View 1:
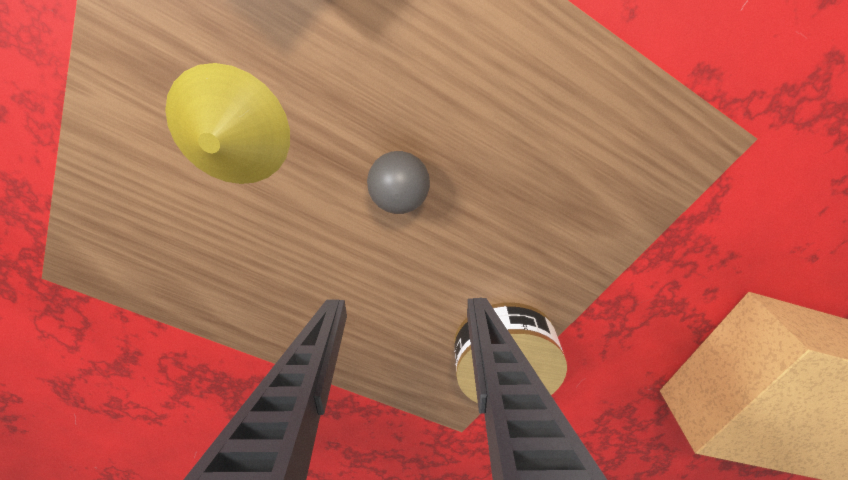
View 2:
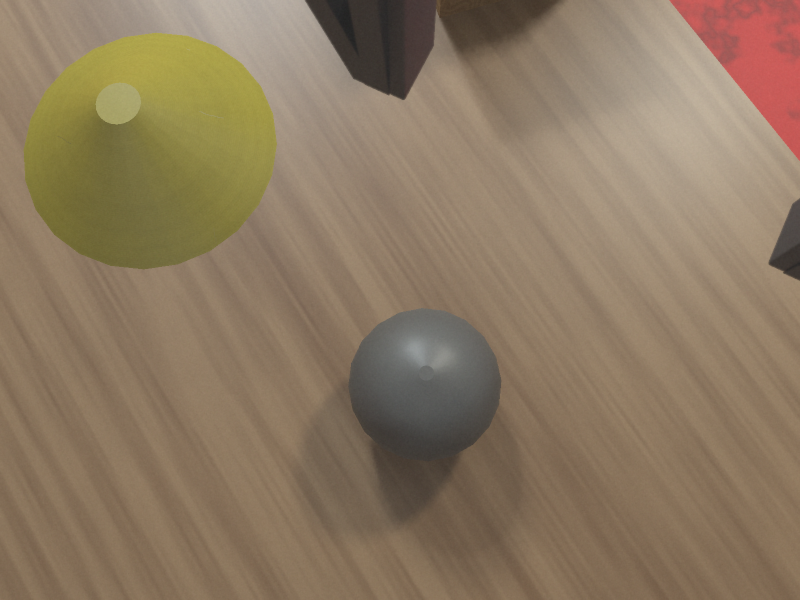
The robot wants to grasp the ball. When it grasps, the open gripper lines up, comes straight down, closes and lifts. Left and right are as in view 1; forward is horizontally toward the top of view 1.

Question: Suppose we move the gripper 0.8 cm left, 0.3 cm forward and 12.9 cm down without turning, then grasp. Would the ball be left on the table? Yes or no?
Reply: Yes
